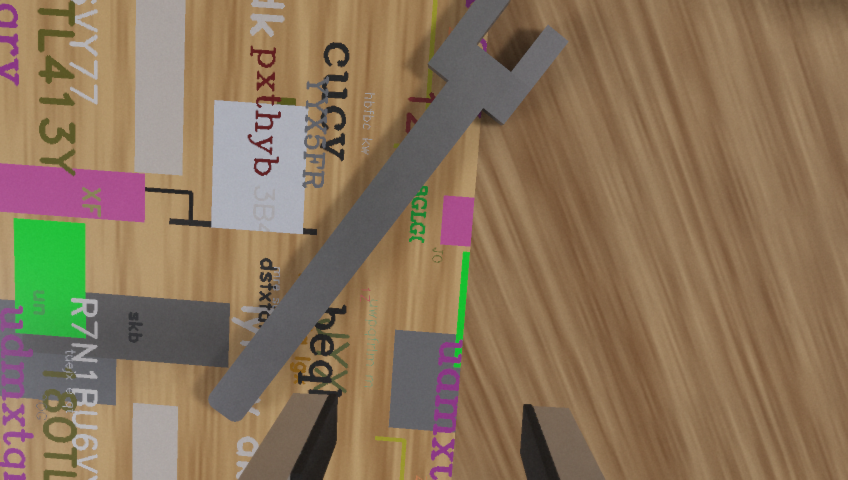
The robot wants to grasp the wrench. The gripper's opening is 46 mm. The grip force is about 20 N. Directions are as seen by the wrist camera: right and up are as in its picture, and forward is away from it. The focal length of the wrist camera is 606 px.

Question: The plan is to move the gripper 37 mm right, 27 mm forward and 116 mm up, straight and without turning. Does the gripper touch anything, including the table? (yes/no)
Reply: no

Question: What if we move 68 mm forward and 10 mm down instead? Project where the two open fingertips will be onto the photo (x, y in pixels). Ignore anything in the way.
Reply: (364, 390) and (491, 396)

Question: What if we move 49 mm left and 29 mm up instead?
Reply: (141, 304) and (323, 313)

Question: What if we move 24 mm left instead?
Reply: (242, 418) and (425, 428)

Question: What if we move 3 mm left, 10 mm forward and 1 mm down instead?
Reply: (330, 412) and (502, 422)

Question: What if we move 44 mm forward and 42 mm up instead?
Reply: (357, 248) and (499, 255)

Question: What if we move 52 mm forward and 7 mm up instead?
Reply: (359, 350) and (496, 358)

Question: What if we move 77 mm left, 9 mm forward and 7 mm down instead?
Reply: (54, 435) and (225, 444)

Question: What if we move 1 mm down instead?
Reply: (337, 422) and (521, 433)
